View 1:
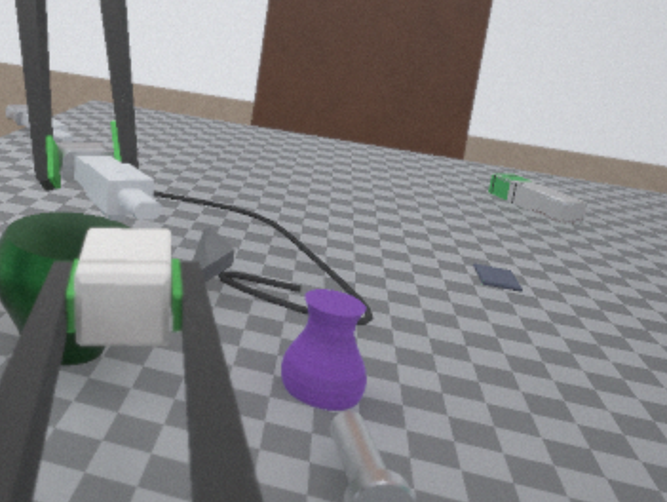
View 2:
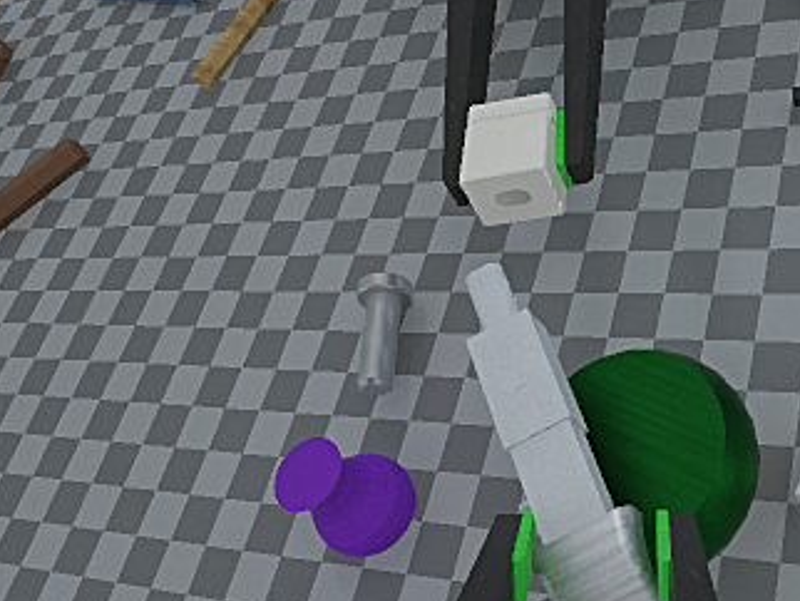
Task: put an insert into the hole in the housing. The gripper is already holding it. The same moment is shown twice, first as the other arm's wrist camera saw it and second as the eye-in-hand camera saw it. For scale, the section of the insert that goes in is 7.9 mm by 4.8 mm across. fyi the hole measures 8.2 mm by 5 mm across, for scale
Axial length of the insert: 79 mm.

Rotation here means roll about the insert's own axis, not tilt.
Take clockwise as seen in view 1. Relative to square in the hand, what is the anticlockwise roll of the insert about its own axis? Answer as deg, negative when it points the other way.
-18

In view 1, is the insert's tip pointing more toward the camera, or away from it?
toward

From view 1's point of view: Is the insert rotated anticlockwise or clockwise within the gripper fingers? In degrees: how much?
18 degrees clockwise

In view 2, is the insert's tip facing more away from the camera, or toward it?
away
